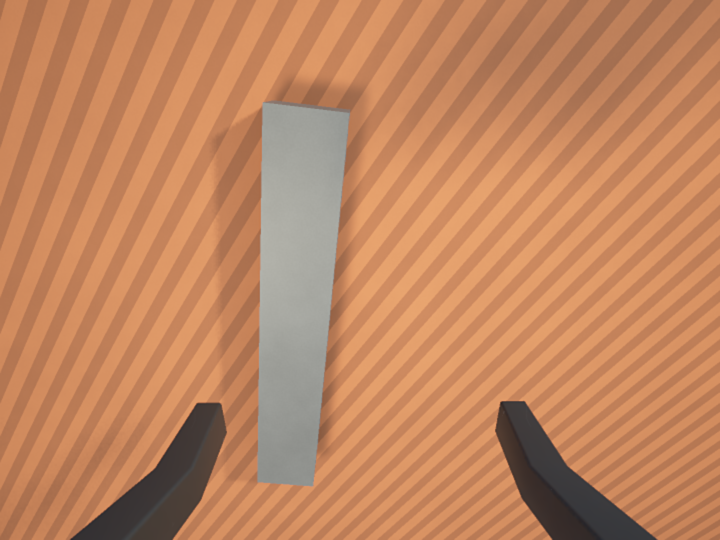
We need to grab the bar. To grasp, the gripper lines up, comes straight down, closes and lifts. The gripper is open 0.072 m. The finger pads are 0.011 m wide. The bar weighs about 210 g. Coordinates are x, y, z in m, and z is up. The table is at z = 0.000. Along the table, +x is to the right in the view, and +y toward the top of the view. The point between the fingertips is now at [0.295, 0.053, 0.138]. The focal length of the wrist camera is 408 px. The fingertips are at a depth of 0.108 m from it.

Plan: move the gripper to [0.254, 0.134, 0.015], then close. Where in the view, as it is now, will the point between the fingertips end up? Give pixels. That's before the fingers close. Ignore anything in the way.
[270, 81]

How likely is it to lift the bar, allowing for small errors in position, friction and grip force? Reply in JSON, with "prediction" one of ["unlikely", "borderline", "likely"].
{"prediction": "unlikely"}
